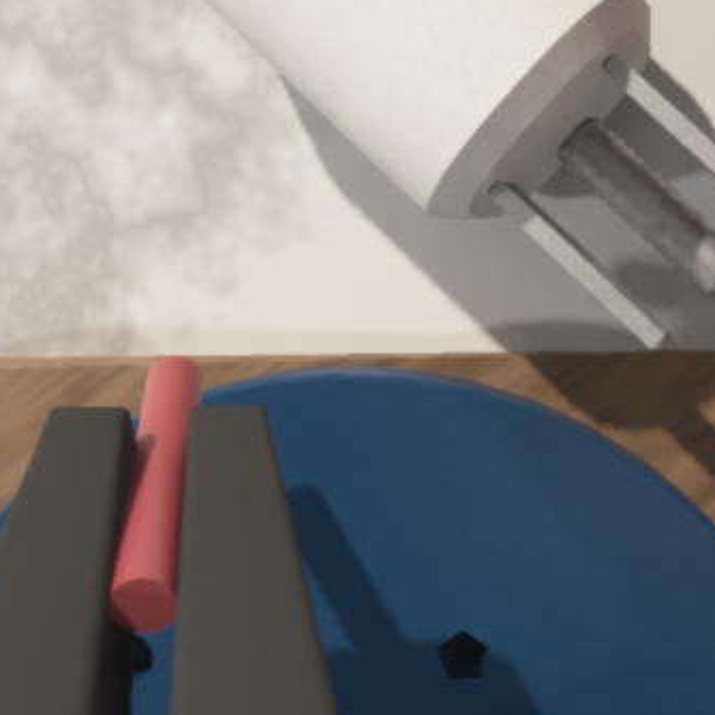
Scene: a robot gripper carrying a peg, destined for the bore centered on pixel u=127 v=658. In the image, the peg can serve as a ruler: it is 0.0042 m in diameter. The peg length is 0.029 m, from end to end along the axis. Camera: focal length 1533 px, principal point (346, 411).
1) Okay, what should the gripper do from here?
Swing the peg's back end 7° left and 24° up in the image, pivoting on its leading end. Move the peg 7.0 mm left and 25.7 mm down in the image. Then guide it straight in.
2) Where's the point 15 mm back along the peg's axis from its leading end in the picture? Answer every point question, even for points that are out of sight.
(160, 482)
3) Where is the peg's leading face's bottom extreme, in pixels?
(176, 402)
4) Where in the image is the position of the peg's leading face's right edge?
(201, 377)
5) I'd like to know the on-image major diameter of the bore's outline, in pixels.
53
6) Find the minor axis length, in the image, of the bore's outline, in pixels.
50
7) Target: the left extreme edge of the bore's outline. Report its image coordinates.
(101, 657)
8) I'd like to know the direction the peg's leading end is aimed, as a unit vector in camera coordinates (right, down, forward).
[-0.03, -0.50, 0.86]
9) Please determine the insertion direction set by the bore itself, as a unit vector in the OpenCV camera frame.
[0.09, -0.10, 0.99]
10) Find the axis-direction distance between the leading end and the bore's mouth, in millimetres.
11.7
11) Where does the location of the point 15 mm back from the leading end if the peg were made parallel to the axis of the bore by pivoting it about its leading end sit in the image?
(130, 396)
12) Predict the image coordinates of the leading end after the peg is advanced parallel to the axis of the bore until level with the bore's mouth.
(202, 367)
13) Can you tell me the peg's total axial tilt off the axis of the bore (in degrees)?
25
